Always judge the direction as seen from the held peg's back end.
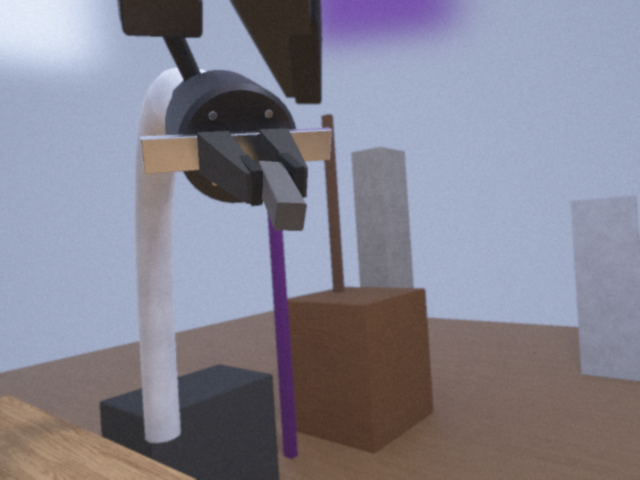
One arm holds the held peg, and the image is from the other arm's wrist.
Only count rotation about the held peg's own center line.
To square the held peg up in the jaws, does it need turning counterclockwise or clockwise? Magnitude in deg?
6° clockwise
